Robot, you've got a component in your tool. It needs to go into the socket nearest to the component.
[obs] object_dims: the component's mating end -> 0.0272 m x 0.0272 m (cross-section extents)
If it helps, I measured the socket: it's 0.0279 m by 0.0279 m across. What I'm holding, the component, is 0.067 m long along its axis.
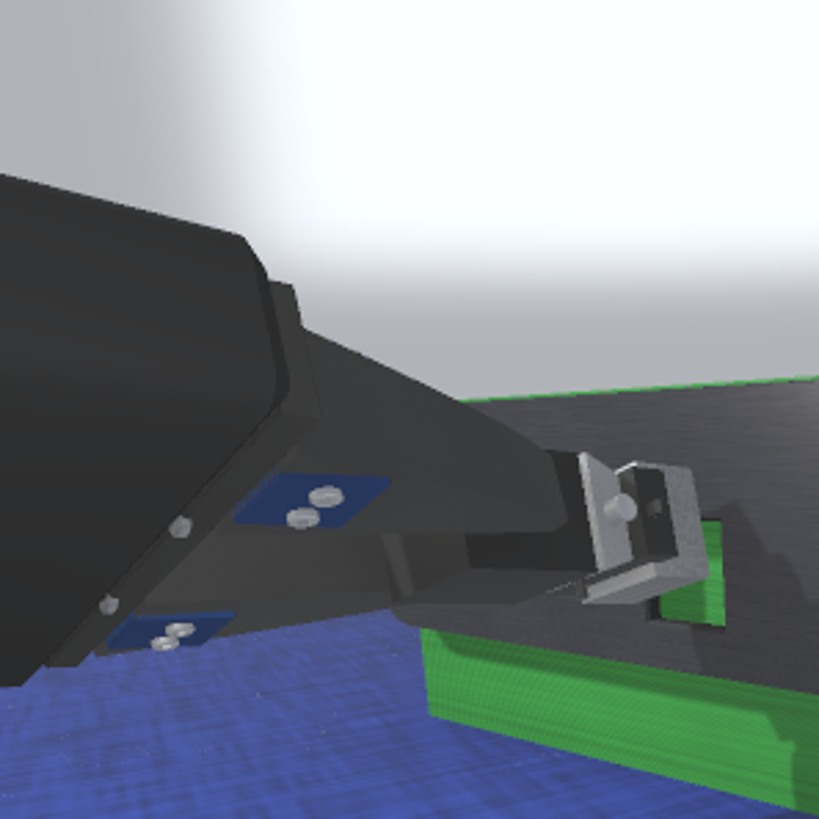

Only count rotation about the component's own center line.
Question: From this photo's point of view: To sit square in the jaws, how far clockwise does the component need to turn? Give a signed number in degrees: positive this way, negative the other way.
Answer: -7
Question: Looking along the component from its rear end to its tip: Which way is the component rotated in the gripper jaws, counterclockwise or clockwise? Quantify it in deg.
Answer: 7 degrees clockwise
